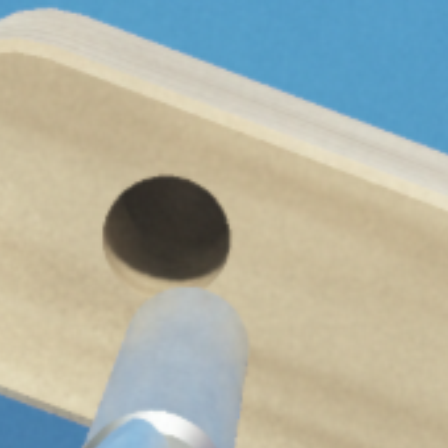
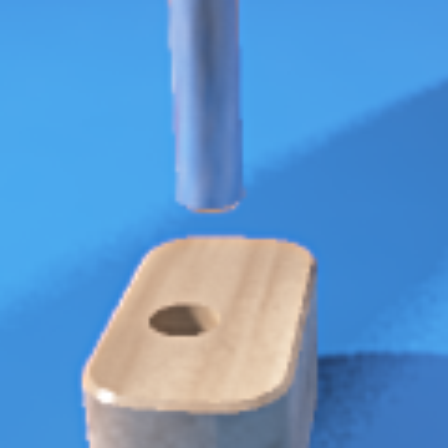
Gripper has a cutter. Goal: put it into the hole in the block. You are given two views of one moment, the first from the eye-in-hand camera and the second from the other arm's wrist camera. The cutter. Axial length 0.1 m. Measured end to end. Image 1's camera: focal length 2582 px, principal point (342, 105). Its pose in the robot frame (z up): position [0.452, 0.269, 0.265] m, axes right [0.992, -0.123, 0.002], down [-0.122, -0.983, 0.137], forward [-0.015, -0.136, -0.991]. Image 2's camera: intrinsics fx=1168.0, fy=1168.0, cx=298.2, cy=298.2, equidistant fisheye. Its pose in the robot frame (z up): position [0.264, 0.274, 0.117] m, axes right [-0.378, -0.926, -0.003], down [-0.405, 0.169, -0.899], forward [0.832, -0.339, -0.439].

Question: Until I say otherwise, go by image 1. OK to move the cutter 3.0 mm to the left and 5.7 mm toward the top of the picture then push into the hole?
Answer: Yes. It's already straight, so go ahead.
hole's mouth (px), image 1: (166, 238)
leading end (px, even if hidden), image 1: (187, 345)
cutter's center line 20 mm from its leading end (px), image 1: (172, 402)
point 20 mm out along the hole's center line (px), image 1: (151, 282)
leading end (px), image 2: (211, 203)
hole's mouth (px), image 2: (184, 319)
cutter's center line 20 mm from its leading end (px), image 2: (206, 84)
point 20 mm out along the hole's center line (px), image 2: (179, 207)
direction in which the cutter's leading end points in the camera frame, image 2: [0.01, 0.90, 0.44]
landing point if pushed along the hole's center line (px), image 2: (214, 307)
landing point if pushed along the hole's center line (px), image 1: (199, 298)
